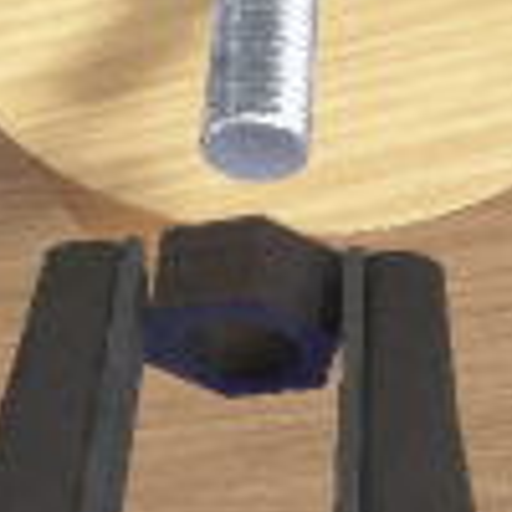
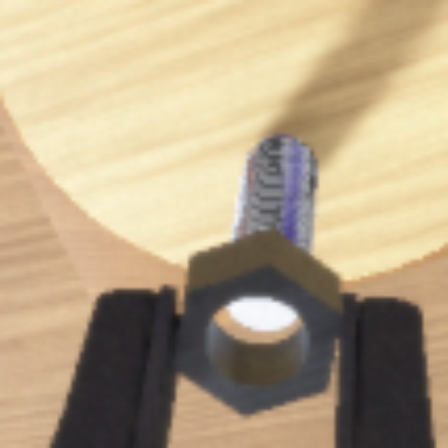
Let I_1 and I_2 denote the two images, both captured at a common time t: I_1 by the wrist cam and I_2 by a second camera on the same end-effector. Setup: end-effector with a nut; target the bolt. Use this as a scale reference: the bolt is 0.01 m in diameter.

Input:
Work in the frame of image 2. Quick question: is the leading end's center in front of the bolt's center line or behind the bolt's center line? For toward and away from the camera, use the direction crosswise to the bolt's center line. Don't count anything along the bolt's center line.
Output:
In front
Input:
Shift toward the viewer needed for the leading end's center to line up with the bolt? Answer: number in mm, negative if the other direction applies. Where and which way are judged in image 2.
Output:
-4.9
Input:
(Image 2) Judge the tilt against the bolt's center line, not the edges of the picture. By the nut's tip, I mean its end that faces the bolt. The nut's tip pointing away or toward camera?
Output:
away
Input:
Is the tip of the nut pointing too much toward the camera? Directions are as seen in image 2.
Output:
No
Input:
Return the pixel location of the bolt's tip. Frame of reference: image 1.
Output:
[254, 152]
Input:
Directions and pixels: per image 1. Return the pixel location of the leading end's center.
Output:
[249, 266]
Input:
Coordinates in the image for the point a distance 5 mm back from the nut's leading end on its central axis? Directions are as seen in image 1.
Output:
[243, 315]
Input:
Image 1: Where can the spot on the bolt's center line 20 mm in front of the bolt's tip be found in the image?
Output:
[240, 345]
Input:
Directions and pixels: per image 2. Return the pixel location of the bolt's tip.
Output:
[264, 297]
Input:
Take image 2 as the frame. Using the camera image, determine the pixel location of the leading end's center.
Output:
[259, 301]
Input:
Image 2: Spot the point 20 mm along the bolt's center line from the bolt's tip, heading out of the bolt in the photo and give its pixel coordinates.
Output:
[251, 401]
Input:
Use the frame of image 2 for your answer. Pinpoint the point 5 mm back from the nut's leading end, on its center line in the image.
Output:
[258, 325]
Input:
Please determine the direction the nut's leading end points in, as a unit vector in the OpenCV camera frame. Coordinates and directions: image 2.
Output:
[0.00, -0.32, 0.95]
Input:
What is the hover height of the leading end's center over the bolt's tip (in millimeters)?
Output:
8.8 mm
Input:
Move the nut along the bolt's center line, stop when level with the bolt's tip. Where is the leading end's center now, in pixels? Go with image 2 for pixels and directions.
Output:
[265, 259]
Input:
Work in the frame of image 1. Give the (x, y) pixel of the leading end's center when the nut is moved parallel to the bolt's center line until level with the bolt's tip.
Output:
[255, 185]
